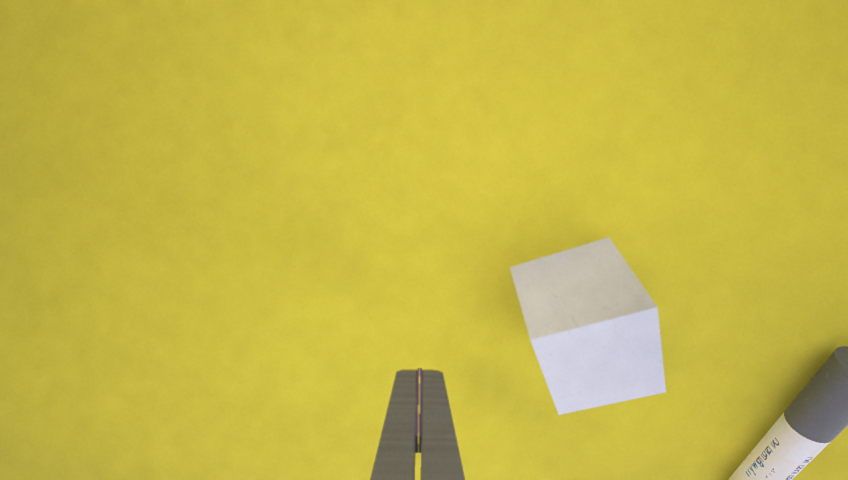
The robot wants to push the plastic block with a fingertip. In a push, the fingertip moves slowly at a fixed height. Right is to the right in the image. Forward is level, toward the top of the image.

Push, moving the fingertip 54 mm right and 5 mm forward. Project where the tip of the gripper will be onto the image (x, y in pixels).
[592, 366]

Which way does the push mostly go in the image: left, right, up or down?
right

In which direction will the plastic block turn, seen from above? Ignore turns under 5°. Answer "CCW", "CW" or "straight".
CCW
